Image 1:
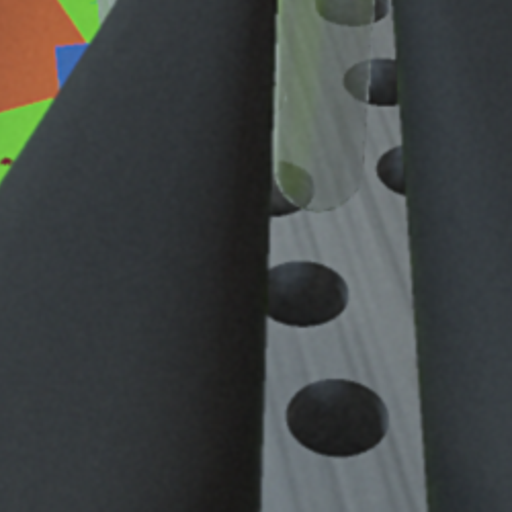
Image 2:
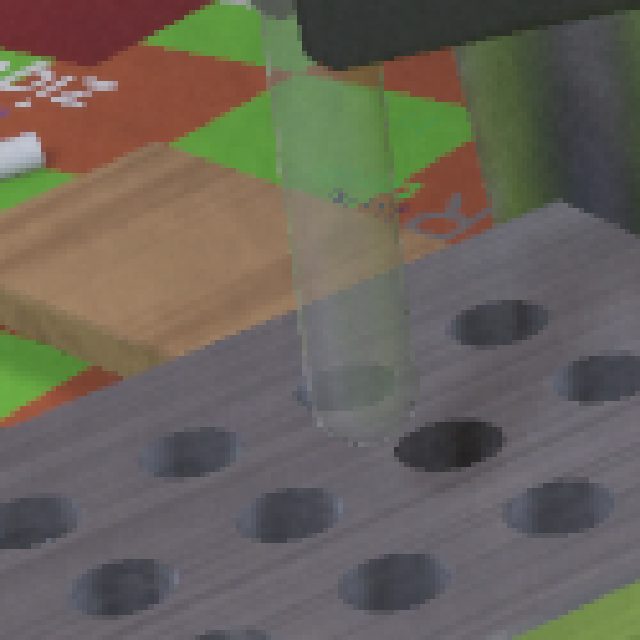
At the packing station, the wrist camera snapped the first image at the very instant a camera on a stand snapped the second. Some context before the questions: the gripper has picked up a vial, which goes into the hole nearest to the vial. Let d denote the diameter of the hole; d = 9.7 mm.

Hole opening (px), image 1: (301, 293)
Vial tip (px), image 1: (317, 199)
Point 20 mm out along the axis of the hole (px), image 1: (301, 138)
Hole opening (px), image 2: (395, 581)
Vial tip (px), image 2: (368, 439)
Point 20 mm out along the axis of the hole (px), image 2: (361, 362)
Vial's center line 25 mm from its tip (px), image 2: (333, 140)
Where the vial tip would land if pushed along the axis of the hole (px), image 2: (389, 574)
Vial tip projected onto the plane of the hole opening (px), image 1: (316, 294)
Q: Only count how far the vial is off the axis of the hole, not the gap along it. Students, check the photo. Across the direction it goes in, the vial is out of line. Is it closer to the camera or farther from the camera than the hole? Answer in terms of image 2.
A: Farther
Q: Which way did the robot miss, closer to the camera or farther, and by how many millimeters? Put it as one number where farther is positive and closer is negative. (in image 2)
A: +1.5 mm
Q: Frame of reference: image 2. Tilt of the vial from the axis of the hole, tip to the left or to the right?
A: Left
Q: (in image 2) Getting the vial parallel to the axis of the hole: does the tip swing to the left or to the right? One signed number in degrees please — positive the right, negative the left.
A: 1.8
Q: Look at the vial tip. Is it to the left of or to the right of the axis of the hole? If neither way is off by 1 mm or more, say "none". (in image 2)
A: none
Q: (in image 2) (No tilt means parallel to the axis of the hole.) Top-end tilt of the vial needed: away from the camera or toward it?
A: The top end needs tilting 2.2° toward the camera.
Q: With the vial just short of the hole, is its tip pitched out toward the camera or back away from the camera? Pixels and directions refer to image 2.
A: Out toward the camera
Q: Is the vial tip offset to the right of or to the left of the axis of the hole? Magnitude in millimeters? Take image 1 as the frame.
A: Right, 1.5 mm
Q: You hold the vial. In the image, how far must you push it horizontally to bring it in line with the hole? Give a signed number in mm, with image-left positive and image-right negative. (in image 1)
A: +1.5 mm
